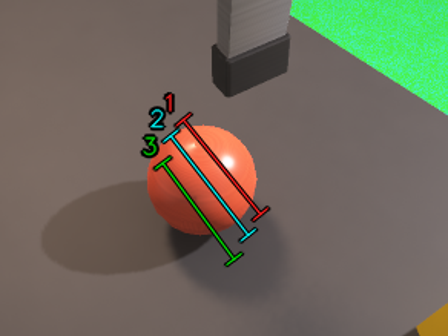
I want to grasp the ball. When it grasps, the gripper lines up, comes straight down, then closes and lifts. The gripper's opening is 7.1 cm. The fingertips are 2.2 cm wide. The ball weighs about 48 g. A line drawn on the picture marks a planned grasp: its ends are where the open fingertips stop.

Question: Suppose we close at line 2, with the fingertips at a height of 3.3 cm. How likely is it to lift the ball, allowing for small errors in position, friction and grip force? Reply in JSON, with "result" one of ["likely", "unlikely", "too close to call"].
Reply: {"result": "likely"}
